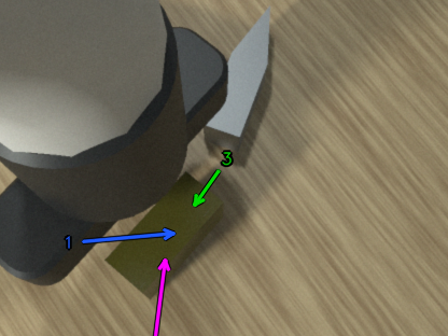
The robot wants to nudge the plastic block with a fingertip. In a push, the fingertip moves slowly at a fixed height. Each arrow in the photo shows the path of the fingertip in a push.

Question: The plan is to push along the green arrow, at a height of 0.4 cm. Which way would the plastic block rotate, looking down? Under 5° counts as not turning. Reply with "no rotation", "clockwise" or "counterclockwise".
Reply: no rotation
